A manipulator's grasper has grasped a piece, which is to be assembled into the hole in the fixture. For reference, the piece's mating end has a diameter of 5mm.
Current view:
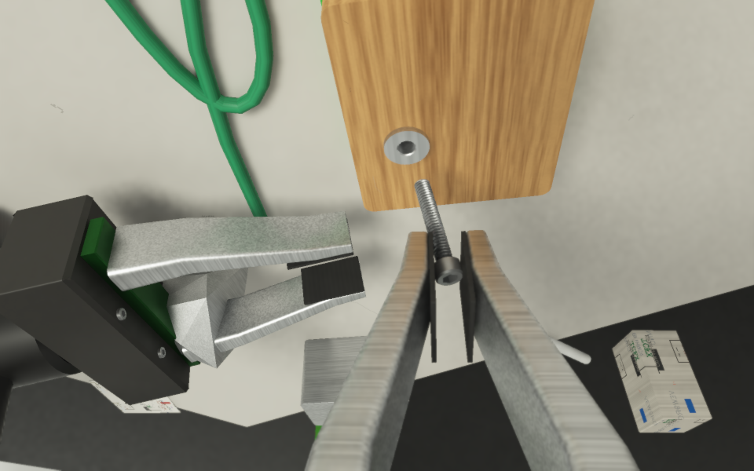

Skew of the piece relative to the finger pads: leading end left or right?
Left
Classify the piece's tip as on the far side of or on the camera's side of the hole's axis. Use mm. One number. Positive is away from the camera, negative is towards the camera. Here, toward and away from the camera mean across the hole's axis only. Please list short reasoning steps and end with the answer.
Leading end at (421, 184), hole at (406, 148)
Gap along the axis ≈ 16.3 mm
Pushed straight in, it lands at (418, 147)
Its miss has a component of 0.1 px towards the camera
Scale that way ≈ 2.23 px/mm
Offset = 0.1 / 2.23 = 0.0 mm
Final answer: 0.0
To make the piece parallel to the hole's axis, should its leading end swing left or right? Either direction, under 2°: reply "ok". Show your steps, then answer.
Leading end at (421, 184)
30 mm back along its center line: (445, 263)
If it were straight, that would be at (430, 265)
The difference has a component of 15.7 px right
At about 3.69 px/mm, that's 15.7 / 3.69 = 4.3 mm
Its back end leans asin(4.3 / 30) = 8° that way, so its leading end points left
Final answer: Right
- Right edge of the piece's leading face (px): (429, 182)
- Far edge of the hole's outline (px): (407, 154)
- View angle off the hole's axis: 44°
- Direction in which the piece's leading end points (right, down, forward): [-0.16, -0.79, 0.60]
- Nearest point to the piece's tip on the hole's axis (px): (409, 185)
